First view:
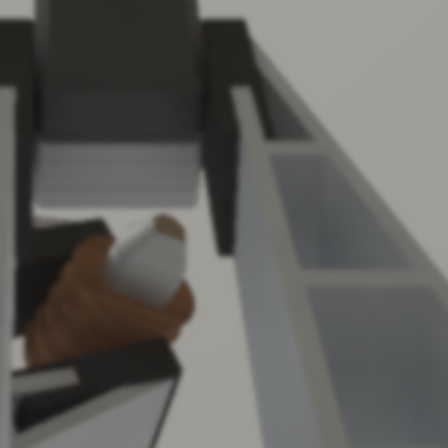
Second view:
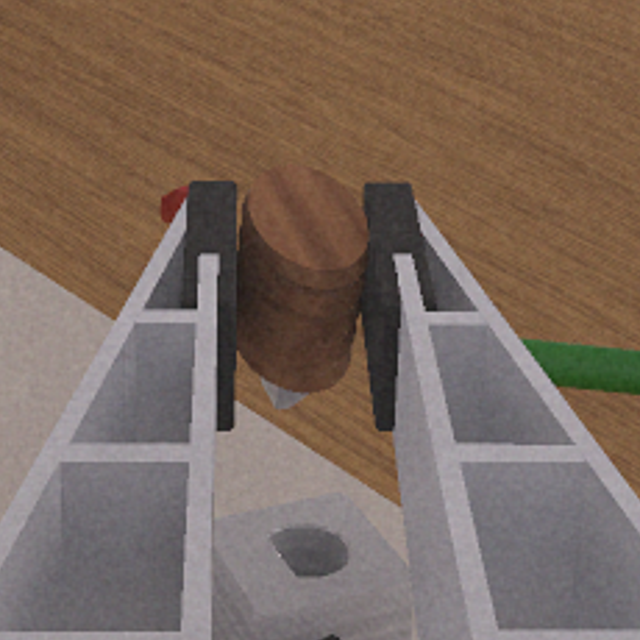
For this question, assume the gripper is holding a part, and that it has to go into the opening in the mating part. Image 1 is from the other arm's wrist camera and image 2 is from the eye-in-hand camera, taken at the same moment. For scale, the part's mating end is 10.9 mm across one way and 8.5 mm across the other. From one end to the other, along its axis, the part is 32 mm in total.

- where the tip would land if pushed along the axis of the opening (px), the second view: (274, 516)
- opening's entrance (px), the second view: (305, 549)
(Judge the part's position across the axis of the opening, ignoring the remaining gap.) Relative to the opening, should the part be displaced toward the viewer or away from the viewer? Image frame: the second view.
Toward the viewer
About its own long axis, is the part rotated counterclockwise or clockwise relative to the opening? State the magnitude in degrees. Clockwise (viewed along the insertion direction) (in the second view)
3° counterclockwise
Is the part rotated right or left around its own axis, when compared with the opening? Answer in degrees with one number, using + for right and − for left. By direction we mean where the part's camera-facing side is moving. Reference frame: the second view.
3
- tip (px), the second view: (278, 392)
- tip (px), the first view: (169, 229)
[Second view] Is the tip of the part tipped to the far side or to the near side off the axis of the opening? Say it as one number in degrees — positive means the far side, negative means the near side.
24
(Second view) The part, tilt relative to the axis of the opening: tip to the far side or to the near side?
far side
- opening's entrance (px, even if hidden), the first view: (113, 143)
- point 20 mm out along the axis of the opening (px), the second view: (311, 402)
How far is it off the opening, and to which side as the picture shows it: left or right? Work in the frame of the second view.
4 mm to the left
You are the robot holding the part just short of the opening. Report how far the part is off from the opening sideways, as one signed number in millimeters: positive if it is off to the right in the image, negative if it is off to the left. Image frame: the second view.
-4 mm
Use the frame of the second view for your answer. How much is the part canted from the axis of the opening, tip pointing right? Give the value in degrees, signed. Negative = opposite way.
-5
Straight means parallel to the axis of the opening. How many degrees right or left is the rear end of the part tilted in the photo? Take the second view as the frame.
5° right.
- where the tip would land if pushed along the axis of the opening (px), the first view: (175, 147)
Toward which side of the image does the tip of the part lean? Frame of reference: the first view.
Right
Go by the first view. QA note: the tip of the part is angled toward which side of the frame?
Right
